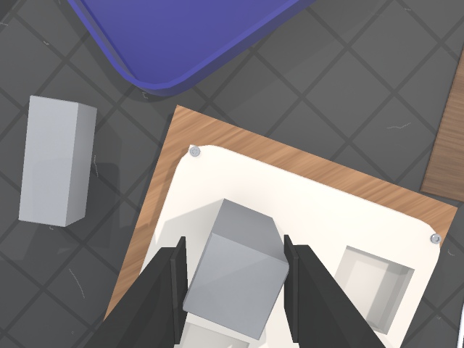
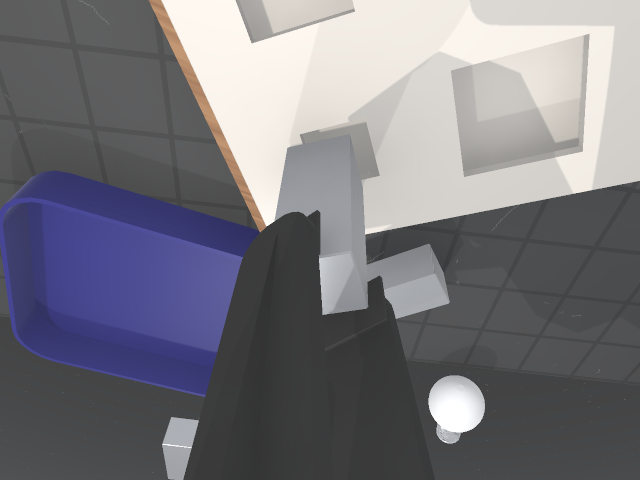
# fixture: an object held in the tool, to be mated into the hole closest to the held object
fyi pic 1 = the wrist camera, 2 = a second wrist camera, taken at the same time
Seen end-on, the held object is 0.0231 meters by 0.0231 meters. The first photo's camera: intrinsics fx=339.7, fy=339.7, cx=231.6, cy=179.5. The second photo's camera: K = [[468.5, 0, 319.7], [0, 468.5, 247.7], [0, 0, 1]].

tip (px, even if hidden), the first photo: (238,231)
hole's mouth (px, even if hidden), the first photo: (239,245)
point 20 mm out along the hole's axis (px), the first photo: (241,260)
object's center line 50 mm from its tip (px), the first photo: (236,272)
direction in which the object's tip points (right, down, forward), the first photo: [0.03, -0.10, 0.99]
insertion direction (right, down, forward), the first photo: [-0.01, -0.10, 0.99]
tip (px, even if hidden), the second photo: (326,167)
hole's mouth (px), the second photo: (340,155)
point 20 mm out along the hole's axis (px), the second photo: (339,185)
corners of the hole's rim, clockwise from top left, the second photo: (299,134), (365,117), (379,175), (318,189)
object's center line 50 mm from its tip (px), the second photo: (321,259)
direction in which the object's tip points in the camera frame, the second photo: [0.04, -0.67, 0.74]
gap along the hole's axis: 1 mm
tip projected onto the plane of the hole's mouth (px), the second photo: (326,166)
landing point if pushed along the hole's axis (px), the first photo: (238,230)

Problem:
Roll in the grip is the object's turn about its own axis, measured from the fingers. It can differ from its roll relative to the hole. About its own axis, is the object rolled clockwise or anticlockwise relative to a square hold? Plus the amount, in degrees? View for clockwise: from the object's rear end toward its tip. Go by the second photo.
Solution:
clockwise, 23°

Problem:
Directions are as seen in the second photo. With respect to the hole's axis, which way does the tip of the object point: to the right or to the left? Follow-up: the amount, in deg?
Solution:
left, 1°

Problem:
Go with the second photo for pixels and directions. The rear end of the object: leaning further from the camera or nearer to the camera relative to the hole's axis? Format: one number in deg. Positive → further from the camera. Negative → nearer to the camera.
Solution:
2

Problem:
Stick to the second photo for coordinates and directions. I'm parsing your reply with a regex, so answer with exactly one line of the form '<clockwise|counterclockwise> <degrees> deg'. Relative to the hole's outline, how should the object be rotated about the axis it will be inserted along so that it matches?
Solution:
counterclockwise 2 deg

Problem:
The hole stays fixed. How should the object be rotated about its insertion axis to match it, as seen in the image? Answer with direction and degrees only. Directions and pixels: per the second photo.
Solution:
counterclockwise 2 degrees

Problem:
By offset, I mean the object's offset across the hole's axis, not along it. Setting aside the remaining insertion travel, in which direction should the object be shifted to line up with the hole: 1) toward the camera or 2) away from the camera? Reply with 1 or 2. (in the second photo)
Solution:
1

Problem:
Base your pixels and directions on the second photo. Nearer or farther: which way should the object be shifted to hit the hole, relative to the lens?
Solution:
Nearer
